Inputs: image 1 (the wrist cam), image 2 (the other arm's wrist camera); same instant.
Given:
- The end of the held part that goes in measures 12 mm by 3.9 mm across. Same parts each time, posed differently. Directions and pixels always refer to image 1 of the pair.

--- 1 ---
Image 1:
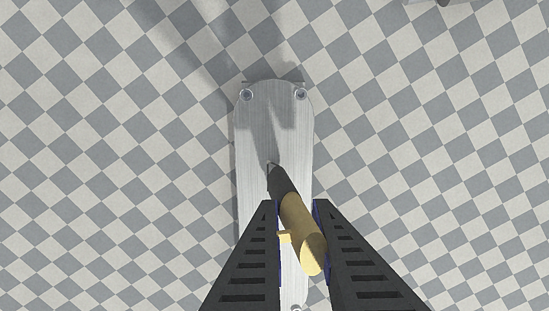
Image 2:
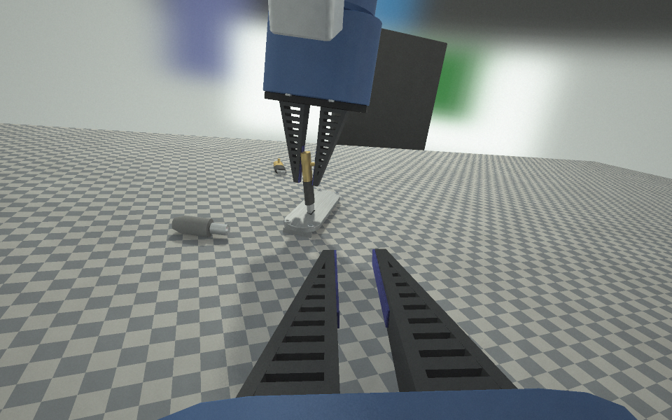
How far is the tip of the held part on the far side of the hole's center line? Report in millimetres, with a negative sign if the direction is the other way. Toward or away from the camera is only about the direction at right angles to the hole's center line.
-0.2

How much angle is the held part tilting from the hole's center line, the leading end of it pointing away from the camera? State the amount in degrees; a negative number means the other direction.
1

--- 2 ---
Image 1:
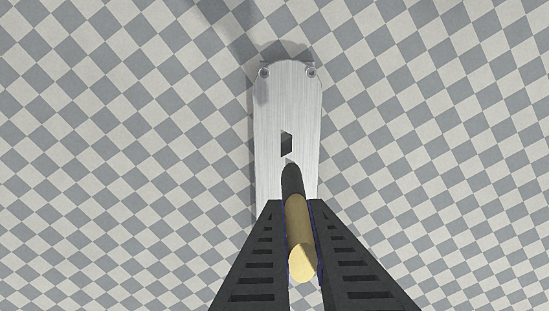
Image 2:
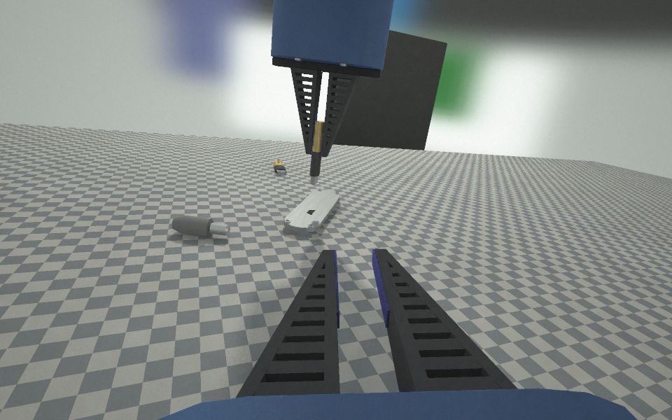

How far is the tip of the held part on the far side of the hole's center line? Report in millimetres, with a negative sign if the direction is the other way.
0.0

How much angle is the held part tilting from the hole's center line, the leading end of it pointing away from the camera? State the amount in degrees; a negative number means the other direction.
0

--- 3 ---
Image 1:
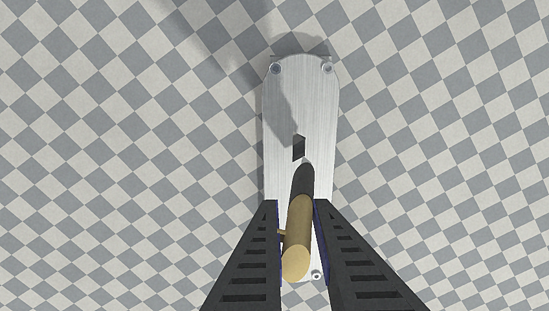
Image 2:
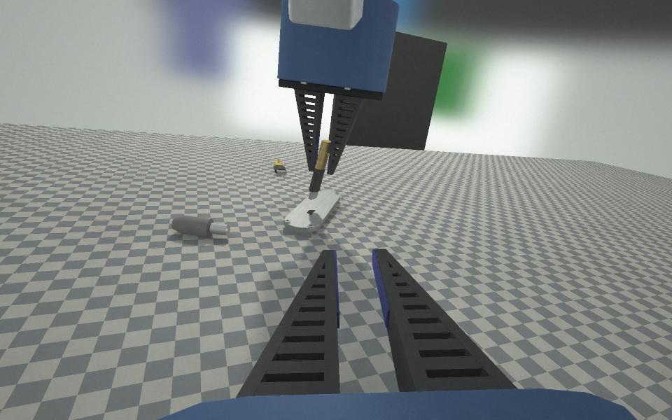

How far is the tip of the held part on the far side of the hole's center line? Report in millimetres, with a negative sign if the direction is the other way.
4.8

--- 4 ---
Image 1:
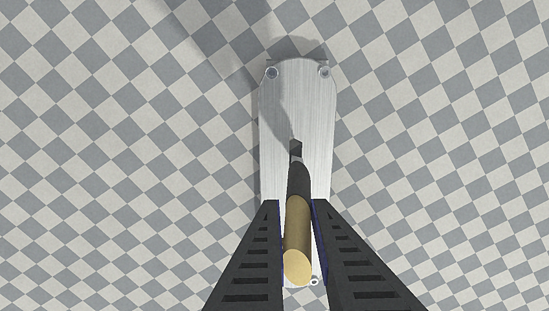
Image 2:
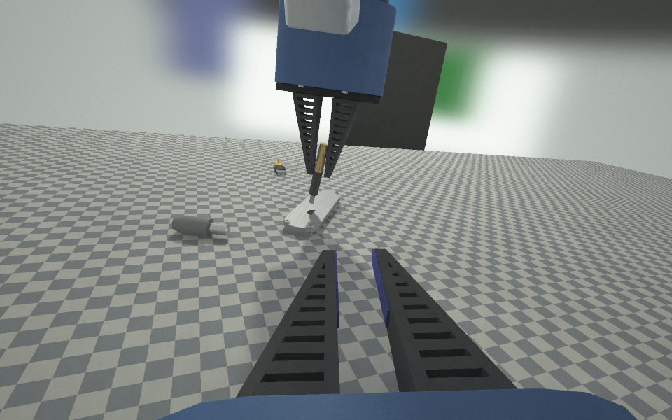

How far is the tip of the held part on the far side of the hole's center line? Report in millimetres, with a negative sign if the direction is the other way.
2.6

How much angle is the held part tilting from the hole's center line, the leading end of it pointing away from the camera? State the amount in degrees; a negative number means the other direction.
-2

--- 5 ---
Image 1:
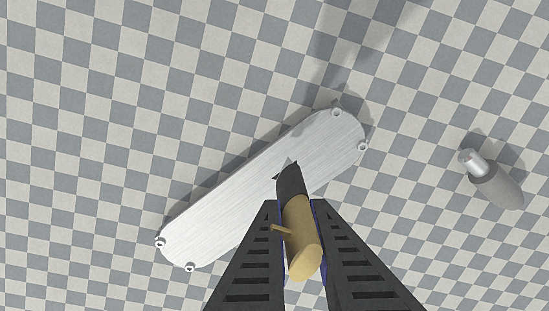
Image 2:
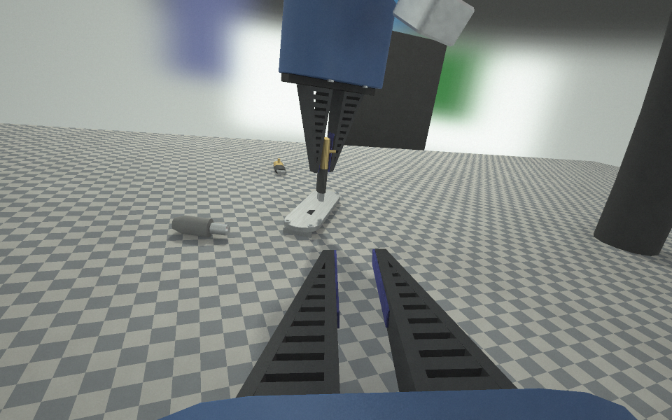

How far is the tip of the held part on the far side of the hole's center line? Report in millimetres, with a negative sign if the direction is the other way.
-9.4

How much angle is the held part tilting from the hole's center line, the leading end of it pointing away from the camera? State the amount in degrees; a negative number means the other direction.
0
